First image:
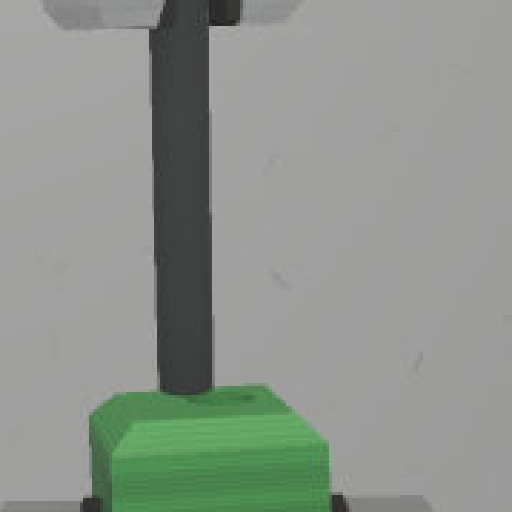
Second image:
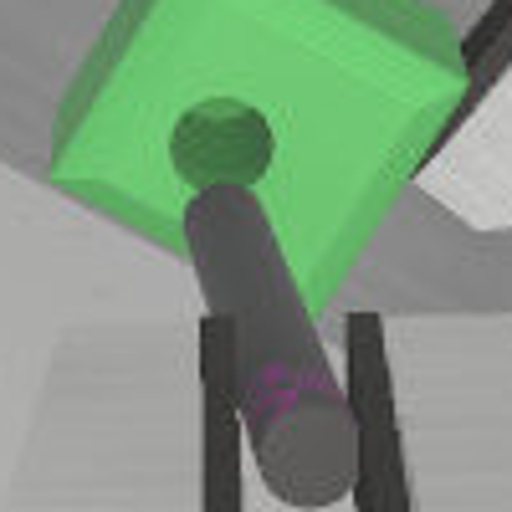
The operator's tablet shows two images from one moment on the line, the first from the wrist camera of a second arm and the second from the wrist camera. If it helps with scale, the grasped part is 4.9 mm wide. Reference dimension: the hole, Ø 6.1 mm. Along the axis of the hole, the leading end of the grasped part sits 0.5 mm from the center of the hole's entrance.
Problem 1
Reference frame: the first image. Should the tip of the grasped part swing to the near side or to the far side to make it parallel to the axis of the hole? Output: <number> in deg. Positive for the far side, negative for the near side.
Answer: -8
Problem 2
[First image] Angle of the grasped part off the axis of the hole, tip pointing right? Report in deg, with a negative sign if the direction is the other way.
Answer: -1
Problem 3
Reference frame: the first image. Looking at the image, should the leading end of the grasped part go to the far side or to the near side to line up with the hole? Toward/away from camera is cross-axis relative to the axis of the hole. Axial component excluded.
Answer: near side
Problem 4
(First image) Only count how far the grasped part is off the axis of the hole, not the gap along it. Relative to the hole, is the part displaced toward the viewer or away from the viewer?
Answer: Away from the viewer
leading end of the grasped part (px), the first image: (185, 386)
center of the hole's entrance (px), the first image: (220, 398)
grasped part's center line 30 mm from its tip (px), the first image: (178, 45)
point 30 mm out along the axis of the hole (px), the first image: (211, 46)
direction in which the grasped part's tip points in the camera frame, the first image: [0.03, 0.92, 0.39]
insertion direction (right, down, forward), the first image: [0.04, 0.97, 0.26]
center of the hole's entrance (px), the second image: (221, 146)
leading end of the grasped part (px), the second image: (223, 222)
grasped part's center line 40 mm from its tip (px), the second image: (302, 432)
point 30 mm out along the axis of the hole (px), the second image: (229, 344)
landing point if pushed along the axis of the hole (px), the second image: (223, 220)
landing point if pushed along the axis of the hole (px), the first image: (186, 392)
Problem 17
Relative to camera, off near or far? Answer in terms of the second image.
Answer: Far
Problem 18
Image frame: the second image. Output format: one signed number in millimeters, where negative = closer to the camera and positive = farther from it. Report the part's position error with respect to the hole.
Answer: 4.6
